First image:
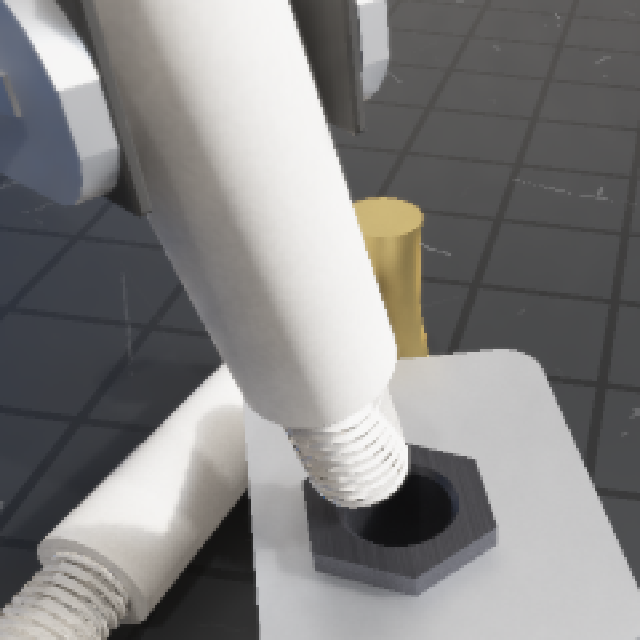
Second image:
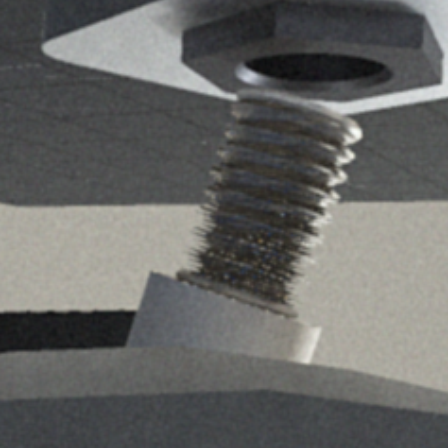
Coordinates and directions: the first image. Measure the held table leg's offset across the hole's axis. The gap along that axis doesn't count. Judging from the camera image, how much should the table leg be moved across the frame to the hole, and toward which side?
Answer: 5.3 mm toward the right

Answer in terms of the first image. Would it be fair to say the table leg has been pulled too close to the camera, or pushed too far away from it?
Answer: pushed

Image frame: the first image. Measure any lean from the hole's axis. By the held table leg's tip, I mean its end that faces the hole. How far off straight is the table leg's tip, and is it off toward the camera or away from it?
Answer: 13.0°, away from the camera

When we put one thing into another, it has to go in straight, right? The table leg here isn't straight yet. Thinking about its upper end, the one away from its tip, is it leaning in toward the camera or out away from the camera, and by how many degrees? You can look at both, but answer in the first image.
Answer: In toward the camera, 13.0 degrees.

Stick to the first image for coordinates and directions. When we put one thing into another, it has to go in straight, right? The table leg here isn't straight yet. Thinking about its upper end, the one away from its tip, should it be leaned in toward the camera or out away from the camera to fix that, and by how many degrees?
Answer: Out away from the camera, 13.0 degrees.

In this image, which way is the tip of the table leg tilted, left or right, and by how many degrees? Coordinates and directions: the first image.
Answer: Right, 9.5 degrees

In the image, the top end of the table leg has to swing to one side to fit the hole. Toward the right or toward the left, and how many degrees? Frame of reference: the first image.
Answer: Toward the right, 9.5°

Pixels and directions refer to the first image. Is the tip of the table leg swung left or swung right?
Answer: It's swung right.
